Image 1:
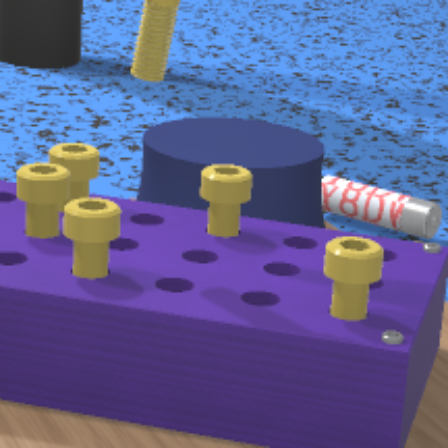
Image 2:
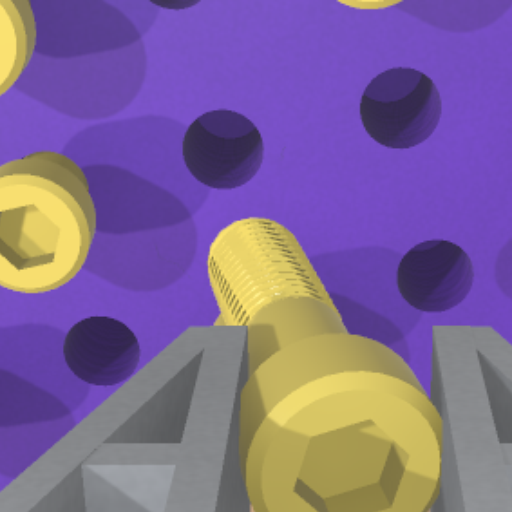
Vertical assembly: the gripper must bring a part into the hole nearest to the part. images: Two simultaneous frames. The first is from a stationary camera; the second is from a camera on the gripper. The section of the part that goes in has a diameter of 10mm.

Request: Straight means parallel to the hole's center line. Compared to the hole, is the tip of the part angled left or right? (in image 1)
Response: Left.
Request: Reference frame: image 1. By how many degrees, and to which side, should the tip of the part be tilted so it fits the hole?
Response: 8° to the right
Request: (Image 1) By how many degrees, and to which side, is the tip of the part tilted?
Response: 8° to the left
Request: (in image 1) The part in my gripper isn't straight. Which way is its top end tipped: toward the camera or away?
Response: Toward the camera.
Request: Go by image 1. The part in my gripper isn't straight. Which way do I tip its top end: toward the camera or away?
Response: Away from the camera.
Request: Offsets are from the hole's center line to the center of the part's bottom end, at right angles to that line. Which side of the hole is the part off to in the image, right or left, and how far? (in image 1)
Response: Right, 5.6 mm
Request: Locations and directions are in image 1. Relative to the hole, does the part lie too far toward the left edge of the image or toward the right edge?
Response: It lies too far toward the right edge.
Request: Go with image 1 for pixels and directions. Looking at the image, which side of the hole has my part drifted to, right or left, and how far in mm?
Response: Right, 5.6 mm
